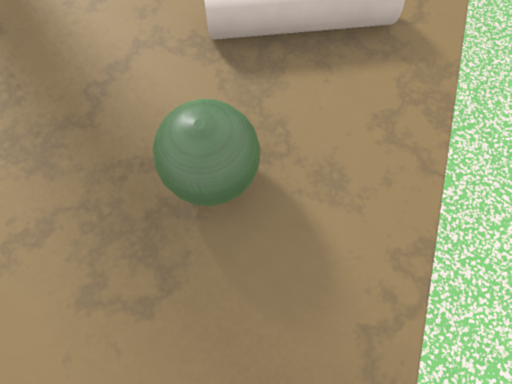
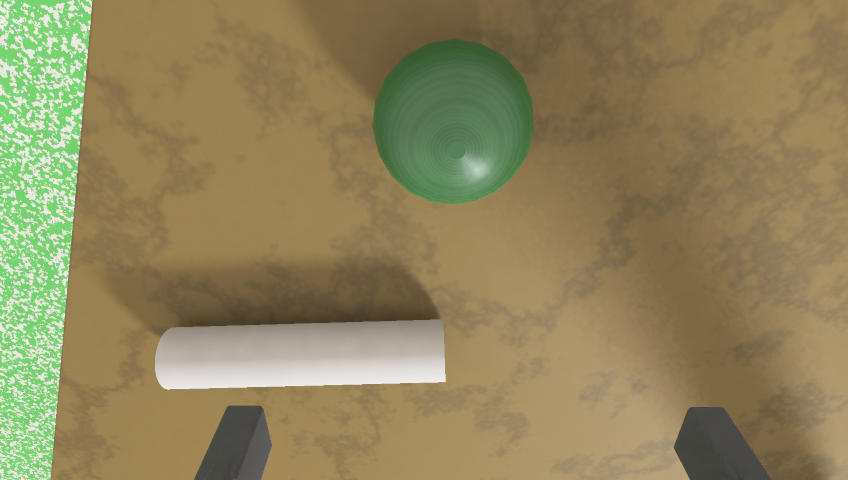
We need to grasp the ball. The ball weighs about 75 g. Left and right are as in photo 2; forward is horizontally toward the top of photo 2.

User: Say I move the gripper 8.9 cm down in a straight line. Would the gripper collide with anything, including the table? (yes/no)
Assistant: no
